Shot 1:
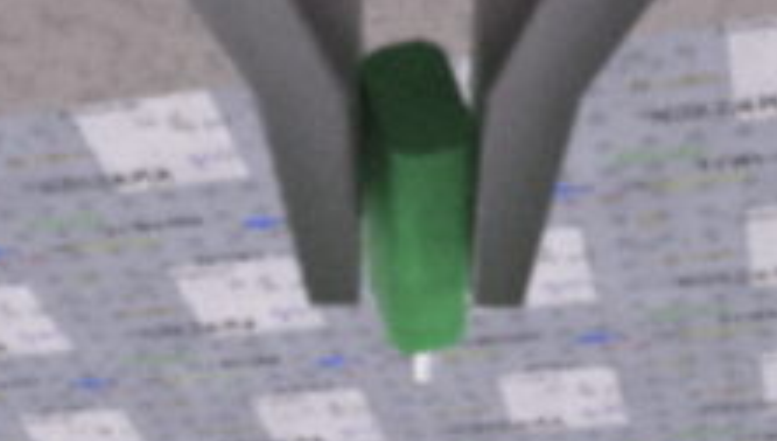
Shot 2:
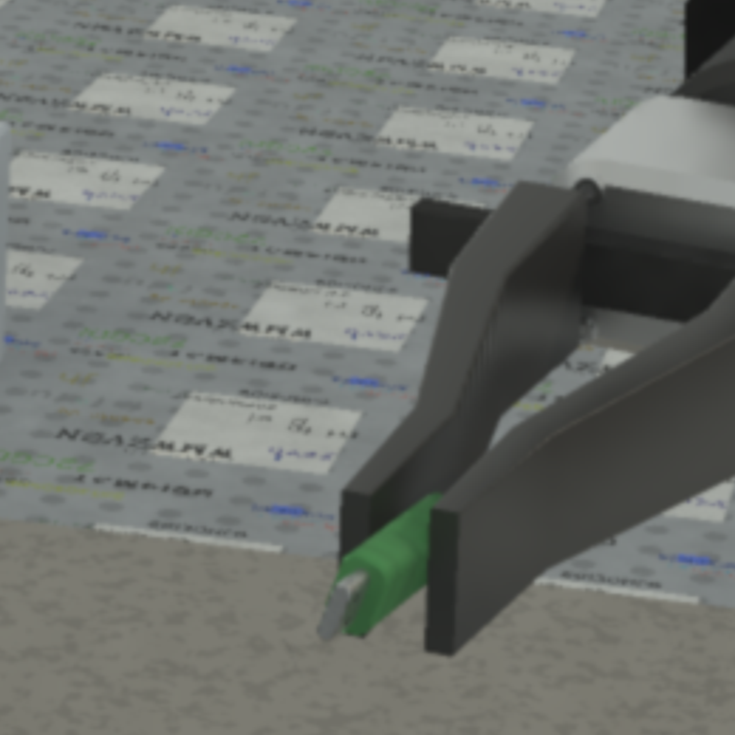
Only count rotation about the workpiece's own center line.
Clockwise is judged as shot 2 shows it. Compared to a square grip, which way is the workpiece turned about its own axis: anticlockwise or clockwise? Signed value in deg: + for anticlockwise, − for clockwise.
-17
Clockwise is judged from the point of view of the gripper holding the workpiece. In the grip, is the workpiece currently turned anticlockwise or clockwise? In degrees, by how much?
17° anticlockwise
